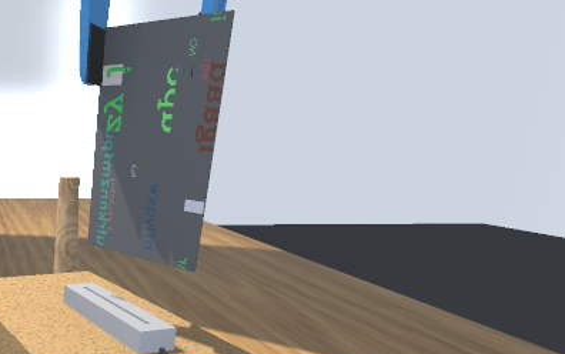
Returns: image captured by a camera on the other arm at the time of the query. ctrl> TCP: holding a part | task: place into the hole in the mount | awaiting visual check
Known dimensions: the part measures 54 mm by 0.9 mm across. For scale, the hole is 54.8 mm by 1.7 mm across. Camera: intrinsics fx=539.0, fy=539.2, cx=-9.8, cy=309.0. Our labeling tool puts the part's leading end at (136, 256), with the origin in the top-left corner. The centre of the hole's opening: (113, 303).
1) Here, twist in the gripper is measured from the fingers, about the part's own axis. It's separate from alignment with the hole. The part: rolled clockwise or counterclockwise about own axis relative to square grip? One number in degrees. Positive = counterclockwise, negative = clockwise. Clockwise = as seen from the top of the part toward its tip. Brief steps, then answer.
Across its tip, its midline runs from (90, 244) to (191, 271)
Square in the fingers, that would run from (79, 247) to (201, 266)
So it's rolled about 20° clockwise
So: -20
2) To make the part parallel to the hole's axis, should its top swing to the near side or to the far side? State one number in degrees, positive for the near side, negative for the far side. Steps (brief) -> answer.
If it were straight, the part would be seen about 78° from end-on
It's seen about 76° from end-on
Its top leans 78 - 76 = 2° to the near side, so its tip points to the far side
So: -2
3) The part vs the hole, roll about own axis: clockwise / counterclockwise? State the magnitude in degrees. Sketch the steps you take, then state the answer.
Across its tip, its midline runs from (90, 244) to (191, 271)
Matched to the hole, that would run from (106, 242) to (173, 274)
So it's rolled about 20° counterclockwise
So: Counterclockwise, 20 deg
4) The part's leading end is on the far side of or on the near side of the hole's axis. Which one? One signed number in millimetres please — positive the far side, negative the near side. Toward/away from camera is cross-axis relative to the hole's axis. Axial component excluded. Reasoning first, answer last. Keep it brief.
Tip at (136, 256), hole at (113, 303)
Gap along the axis ≈ 21.4 mm
Pushed straight in, it lands at (132, 306)
Its miss has a component of 1.7 px to the near side
Scale that way ≈ 0.69 px/mm
Offset = 1.7 / 0.69 = 2.5 mm
So: -2.5
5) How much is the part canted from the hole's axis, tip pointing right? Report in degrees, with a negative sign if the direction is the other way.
-1
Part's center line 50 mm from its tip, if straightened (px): (147, 127)
